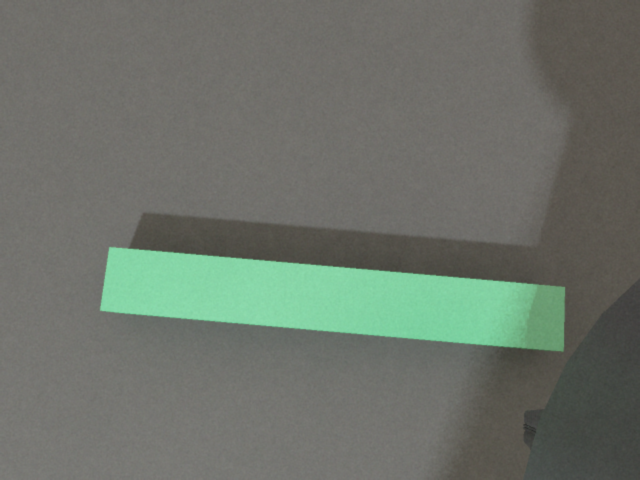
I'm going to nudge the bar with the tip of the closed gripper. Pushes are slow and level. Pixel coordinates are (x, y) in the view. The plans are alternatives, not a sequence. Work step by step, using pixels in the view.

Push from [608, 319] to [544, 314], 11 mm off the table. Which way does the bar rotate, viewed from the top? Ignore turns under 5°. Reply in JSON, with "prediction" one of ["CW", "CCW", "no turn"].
Center of mass: [333, 300]
Looking along the push, its line passes 2 mm right of the center of mass.
That leaves almost no lever to turn it.
Answer: {"prediction": "no turn"}

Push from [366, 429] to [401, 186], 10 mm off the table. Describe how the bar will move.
Center of mass: [333, 300]
Looking along the push, its line passes 19 mm right of the center of mass.
Pushing on the right turns it counterclockwise.
Answer: It slides, and turns counterclockwise by about 40° (seen from above).

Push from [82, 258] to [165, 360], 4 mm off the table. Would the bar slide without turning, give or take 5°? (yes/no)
Center of mass: [333, 300]
Looking along the push, its line passes 61 mm right of the center of mass.
Pushing on the right turns it counterclockwise.
Answer: no

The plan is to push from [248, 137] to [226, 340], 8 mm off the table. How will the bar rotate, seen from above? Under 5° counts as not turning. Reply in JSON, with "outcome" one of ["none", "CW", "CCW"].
Center of mass: [333, 300]
Looking along the push, its line passes 38 mm right of the center of mass.
Pushing on the right turns it counterclockwise.
Answer: {"outcome": "CCW"}

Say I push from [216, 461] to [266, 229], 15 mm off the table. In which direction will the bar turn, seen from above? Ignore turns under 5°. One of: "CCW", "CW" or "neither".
Center of mass: [333, 300]
Looking along the push, its line passes 29 mm left of the center of mass.
Pushing on the left turns it clockwise.
Answer: CW
